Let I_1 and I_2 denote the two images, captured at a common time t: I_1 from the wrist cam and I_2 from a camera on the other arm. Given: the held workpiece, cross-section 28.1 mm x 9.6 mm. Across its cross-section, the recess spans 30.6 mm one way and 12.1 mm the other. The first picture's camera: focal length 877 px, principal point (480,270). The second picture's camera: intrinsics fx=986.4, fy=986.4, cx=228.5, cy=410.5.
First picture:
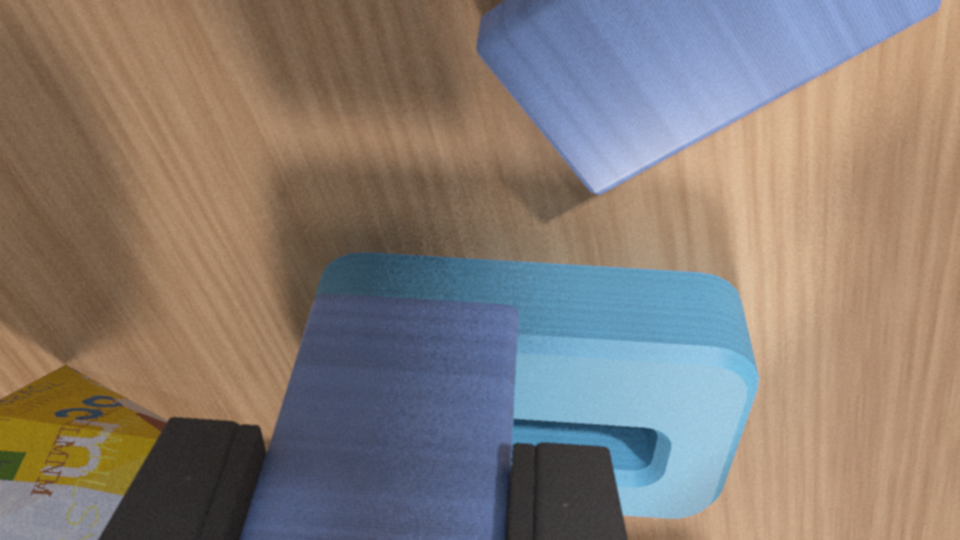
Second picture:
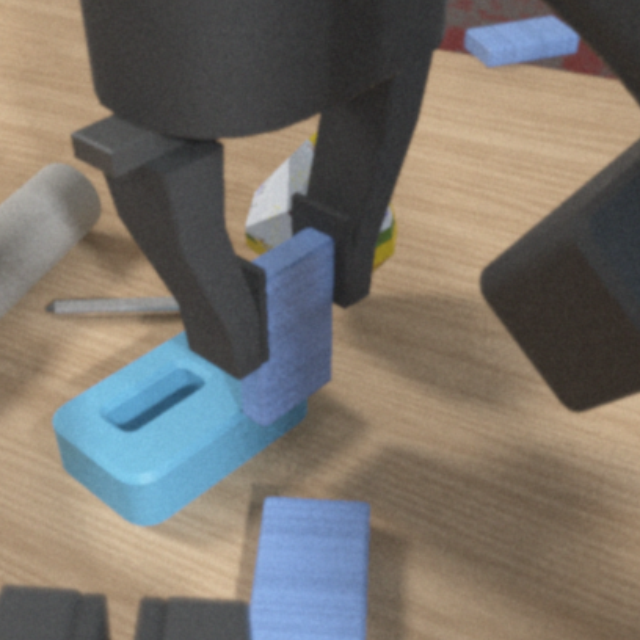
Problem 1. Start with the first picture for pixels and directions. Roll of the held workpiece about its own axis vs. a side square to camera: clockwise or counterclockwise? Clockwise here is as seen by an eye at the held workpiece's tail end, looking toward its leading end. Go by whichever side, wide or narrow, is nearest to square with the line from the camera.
Counterclockwise
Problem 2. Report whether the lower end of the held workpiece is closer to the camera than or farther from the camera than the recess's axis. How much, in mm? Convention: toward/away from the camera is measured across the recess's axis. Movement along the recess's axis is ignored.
30.5 mm closer
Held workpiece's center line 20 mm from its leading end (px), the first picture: (397,435)
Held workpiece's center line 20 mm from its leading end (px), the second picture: (286,340)
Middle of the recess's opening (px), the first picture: (561,453)
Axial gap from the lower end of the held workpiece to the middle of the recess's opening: 2.5 mm
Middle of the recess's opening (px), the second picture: (156,394)
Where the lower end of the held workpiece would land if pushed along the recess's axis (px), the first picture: (419,307)
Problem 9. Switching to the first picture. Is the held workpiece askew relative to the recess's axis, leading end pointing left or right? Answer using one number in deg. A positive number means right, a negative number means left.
0.0
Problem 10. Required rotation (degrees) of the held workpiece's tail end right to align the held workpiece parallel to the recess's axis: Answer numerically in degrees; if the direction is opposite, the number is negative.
0.0
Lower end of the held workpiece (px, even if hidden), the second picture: (288,396)
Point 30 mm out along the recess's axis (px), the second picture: (143,309)
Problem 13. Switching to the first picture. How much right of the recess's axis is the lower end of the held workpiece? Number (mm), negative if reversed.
-23.1
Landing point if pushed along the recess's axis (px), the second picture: (288,403)
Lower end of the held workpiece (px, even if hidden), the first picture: (417,320)
